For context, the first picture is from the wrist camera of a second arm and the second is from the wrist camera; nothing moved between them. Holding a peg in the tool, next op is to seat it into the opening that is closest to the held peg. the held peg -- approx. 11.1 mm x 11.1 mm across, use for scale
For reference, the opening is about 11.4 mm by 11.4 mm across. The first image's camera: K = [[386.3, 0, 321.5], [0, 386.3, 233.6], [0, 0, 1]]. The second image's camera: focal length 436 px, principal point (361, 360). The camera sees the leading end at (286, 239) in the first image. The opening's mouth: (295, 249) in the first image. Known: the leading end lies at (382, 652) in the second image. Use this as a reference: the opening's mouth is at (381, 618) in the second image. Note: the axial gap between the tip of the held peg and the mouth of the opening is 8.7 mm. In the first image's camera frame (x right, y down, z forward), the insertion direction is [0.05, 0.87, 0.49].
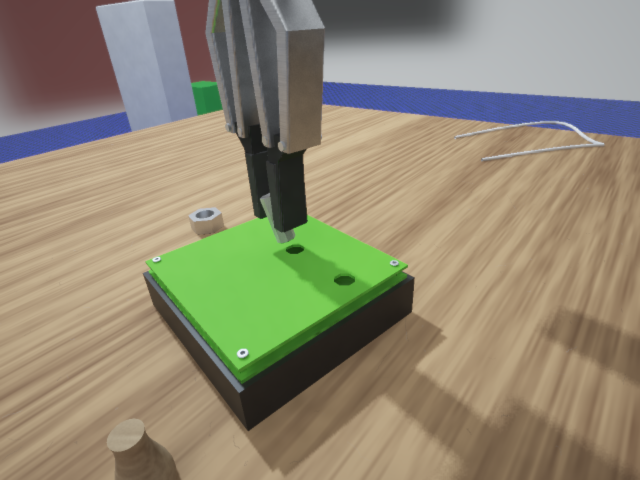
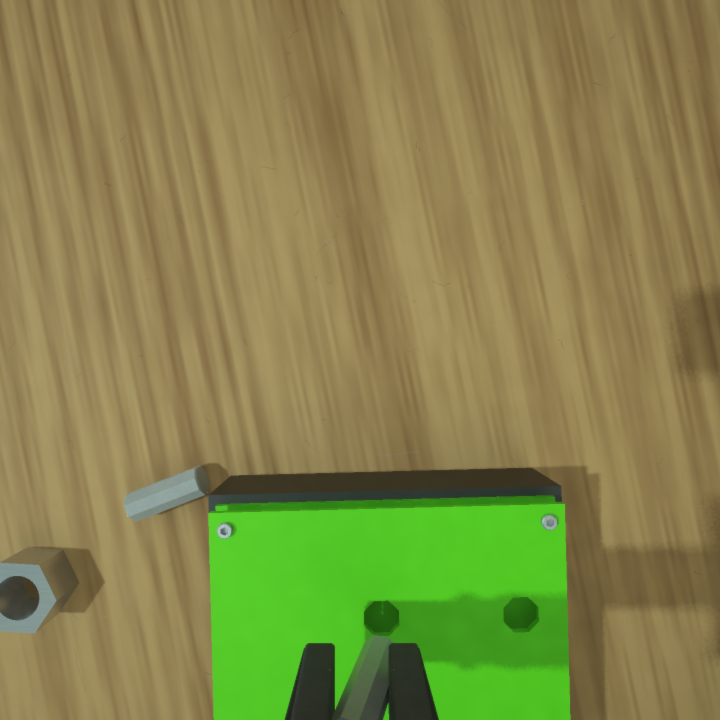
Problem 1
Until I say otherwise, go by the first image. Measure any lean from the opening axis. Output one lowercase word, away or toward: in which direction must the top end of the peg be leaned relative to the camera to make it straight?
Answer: toward
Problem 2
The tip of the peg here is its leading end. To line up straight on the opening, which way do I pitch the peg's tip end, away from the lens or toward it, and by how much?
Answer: Away from the lens, 13°
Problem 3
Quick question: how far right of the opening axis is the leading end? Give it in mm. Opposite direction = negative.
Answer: -4.4
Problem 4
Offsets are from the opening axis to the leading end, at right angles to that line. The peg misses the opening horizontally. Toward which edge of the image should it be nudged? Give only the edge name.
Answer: right
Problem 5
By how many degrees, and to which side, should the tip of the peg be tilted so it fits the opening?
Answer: 15° to the left
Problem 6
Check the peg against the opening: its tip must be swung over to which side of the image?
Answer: Left
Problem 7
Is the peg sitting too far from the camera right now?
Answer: No
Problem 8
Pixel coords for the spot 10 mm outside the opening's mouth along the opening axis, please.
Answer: (293, 235)
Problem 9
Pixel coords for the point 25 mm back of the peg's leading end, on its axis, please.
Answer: (272, 202)
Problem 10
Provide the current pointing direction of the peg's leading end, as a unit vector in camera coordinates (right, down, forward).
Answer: [0.33, 0.90, 0.30]
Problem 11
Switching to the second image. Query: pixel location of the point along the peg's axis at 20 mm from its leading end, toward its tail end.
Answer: (361, 707)
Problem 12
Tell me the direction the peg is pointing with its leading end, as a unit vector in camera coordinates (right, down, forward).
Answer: [0.31, -0.10, 0.94]
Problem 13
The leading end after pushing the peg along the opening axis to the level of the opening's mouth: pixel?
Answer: (381, 634)
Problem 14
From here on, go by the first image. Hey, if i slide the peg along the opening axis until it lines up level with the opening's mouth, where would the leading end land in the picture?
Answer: (288, 251)
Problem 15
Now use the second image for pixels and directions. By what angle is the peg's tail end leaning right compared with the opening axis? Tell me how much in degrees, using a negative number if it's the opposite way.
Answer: -19
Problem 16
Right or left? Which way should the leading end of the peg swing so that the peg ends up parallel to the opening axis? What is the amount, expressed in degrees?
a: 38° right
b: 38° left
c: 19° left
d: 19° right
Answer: c
